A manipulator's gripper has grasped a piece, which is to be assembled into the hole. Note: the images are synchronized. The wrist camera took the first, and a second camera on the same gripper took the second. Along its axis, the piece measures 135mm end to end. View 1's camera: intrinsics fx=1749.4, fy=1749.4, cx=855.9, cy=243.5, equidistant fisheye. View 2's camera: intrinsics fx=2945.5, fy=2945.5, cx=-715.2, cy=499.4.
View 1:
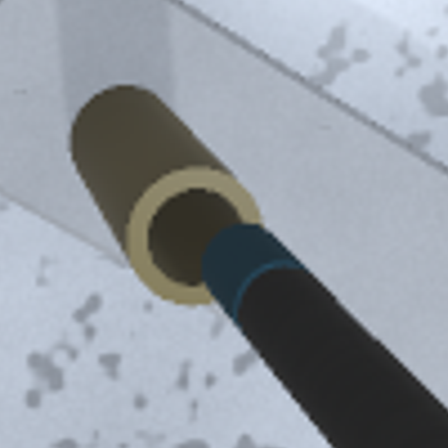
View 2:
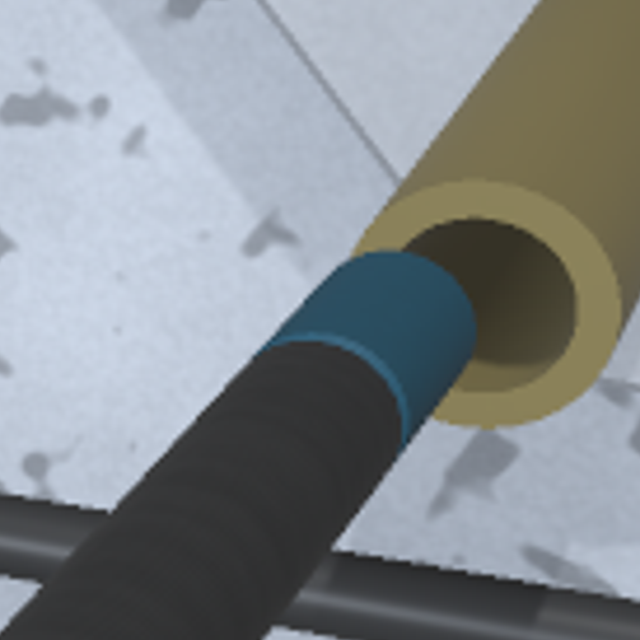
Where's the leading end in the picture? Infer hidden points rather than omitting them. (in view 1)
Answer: [239, 261]

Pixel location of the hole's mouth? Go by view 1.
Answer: [195, 237]

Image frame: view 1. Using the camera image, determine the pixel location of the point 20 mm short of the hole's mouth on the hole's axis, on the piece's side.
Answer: [245, 302]

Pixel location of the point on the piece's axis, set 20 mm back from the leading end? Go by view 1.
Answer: [306, 337]

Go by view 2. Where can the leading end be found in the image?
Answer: [397, 320]

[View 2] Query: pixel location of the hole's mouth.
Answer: [477, 306]

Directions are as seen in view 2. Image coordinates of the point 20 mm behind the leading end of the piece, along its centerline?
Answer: [266, 478]

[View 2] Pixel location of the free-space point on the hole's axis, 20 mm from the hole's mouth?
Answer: [373, 473]

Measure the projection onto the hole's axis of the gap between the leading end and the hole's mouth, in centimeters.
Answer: 0.6 cm

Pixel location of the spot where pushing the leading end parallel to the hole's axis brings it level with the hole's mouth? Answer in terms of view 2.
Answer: [429, 273]

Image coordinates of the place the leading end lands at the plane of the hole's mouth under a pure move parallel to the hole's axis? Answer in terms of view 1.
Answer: [224, 242]

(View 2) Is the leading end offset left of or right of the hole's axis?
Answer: left

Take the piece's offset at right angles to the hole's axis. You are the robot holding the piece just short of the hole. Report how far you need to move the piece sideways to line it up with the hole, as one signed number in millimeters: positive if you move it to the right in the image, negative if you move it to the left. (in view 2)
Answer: +2 mm

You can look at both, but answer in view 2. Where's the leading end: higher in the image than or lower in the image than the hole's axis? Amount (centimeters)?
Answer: higher, 0.1 cm

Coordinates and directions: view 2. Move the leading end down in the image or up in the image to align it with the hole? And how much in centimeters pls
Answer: down, 0.1 cm

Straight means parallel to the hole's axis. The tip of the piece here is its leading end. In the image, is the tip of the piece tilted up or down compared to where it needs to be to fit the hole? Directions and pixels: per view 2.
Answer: down

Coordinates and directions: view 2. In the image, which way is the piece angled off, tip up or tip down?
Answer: Tip down

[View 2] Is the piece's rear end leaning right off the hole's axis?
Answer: no

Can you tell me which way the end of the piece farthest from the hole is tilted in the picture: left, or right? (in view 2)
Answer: Left

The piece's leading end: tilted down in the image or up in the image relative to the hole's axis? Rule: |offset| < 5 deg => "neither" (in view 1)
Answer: neither

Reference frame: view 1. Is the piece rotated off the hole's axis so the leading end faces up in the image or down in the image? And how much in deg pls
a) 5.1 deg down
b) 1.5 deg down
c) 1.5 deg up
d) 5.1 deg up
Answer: c
